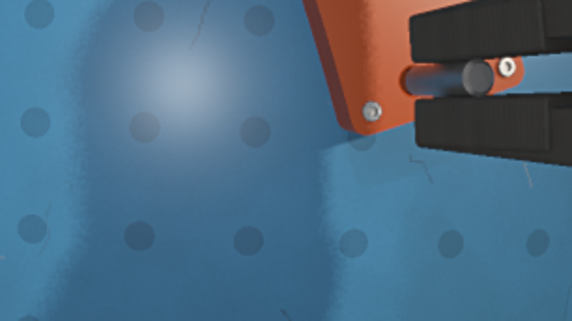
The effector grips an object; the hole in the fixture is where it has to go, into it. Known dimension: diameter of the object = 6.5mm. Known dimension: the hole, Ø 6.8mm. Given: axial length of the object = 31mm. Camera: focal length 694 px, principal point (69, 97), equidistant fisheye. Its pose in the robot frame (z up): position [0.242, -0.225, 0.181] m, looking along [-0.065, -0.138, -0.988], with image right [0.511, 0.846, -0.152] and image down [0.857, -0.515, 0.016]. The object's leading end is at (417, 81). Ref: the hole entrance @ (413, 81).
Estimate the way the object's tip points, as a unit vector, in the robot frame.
[0.00, -0.02, -1.00]

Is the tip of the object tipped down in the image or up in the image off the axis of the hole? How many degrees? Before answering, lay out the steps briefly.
Tip at (417, 81)
30 mm back along its center line: (477, 77)
If it were straight, that would be at (474, 80)
The difference has a component of 2.4 px up in the image
At about 5.84 px/mm, that's 2.4 / 5.84 = 0.4 mm
Its tail end leans asin(0.4 / 30) = 1° that way, so its tip points down in the image
Answer: 1° down

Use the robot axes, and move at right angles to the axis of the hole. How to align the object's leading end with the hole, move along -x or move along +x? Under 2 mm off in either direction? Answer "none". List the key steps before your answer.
Move down in the image ≈ 0.0 mm, along [0.87, -0.50, 0.00]
Move farther from the camera ≈ 6.3 mm, along [0.50, 0.87, 0.00]
x: 0.0 × 0.87 + 6.3 × 0.5 = 3.2 mm
Answer: +x

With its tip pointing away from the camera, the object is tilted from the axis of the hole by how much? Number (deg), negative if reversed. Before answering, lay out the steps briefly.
If it were straight, the object would be seen about 20° from end-on
It's seen about 21° from end-on
Its tail end leans 21 - 20 = 1° farther from the camera, so its tip points closer to the camera
Answer: -1

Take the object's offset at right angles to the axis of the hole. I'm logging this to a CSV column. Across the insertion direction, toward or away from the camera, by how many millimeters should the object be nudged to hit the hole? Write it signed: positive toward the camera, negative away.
-6.3

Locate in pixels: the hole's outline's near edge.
(400, 81)

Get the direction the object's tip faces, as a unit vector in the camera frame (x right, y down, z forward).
[0.14, 0.00, 0.99]

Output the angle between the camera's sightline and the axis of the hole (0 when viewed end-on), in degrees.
20

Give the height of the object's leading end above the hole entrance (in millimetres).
20.6

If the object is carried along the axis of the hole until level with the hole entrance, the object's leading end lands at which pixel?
(389, 81)

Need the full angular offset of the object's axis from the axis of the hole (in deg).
1
